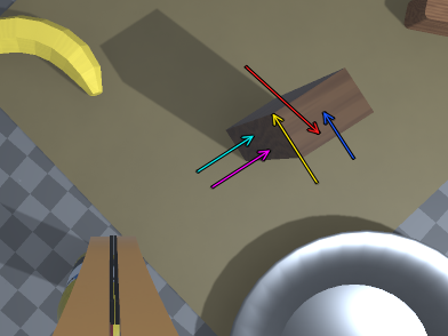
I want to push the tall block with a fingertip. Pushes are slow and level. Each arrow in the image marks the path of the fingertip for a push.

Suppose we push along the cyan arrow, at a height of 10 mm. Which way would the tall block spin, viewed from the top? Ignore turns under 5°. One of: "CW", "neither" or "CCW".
neither
